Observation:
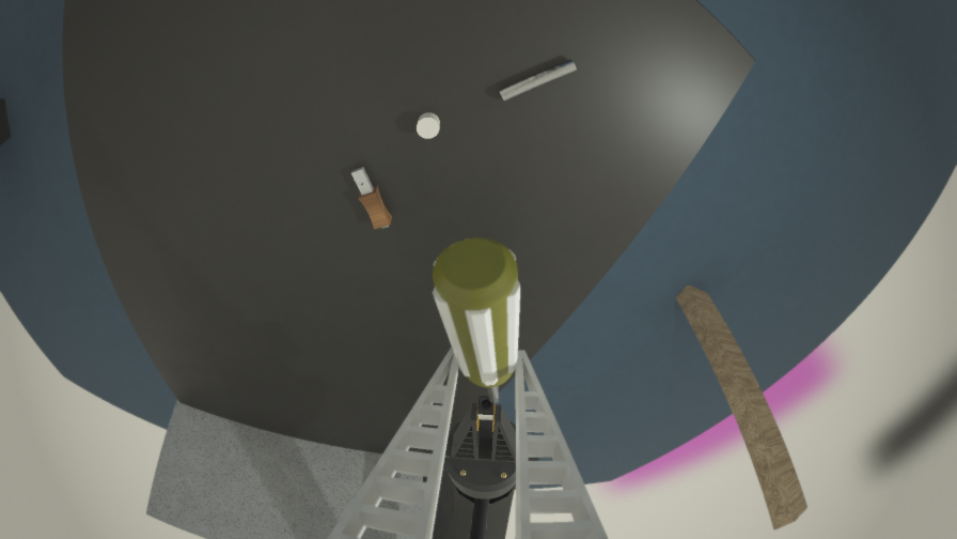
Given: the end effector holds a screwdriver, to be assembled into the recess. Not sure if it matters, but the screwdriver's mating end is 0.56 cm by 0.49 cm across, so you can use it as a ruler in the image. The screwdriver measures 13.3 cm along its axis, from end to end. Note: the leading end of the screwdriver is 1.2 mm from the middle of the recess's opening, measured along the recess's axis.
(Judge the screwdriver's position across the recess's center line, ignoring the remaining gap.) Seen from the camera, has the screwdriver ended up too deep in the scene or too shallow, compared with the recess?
Too deep
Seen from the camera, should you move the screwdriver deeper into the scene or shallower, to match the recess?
Shallower
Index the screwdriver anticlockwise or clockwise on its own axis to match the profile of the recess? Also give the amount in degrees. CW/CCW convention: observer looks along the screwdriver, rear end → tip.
Hard to tell from this view: probably between 18 degrees clockwise and 10 degrees anticlockwise. A closer look or another angle would help.
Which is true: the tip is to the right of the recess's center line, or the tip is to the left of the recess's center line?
Right
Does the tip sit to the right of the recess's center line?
Yes
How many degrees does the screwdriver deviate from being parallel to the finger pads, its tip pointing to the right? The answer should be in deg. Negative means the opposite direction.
5
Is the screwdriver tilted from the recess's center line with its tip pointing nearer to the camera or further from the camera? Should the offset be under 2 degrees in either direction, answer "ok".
ok
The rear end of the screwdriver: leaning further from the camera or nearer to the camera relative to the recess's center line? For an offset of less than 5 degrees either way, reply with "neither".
neither
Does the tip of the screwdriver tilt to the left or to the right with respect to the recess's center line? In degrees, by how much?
Right, 3 degrees
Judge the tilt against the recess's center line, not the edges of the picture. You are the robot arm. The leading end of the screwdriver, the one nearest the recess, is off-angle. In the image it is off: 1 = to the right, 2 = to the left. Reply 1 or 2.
1
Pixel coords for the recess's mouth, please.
(486, 403)
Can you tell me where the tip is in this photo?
(494, 399)
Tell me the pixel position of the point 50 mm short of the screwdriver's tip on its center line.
(490, 372)
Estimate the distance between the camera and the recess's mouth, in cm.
21.0 cm
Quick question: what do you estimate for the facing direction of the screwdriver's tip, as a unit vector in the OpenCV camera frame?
[0.08, 0.59, 0.80]
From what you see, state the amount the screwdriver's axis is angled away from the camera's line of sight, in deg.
15 degrees
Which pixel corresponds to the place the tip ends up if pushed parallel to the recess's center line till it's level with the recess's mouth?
(494, 400)
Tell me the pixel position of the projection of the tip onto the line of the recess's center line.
(486, 403)
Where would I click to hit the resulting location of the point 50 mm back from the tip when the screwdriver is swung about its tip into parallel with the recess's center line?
(496, 370)
